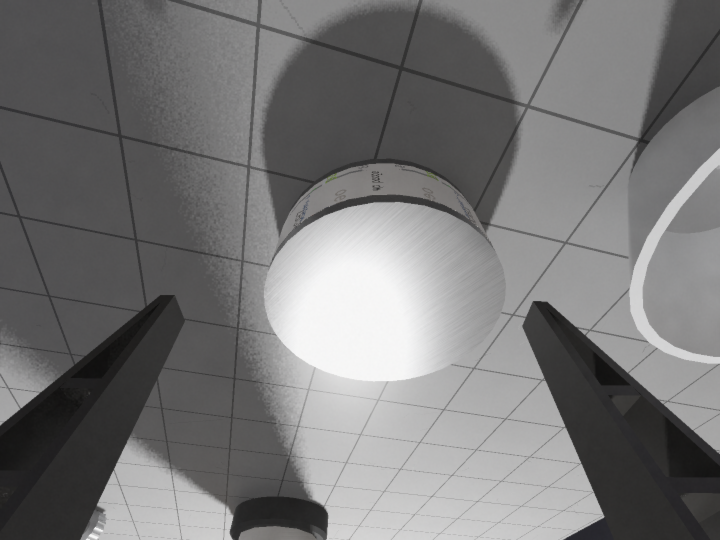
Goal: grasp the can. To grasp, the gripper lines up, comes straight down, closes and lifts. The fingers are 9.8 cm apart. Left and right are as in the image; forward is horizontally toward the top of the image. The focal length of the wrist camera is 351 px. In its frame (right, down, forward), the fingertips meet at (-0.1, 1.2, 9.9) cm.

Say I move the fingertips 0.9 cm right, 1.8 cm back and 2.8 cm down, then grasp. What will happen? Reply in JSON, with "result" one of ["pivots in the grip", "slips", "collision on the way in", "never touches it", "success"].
{"result": "success"}
